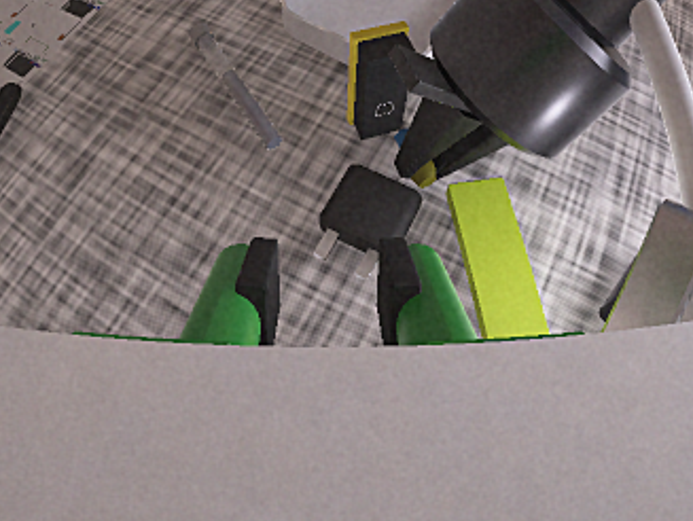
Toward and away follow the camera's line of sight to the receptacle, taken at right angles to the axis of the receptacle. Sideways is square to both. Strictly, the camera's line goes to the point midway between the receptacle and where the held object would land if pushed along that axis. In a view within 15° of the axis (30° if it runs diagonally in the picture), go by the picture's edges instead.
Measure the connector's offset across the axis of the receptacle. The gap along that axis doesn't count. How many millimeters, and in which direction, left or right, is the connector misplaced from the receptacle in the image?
4 mm, right
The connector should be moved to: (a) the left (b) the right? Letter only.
a
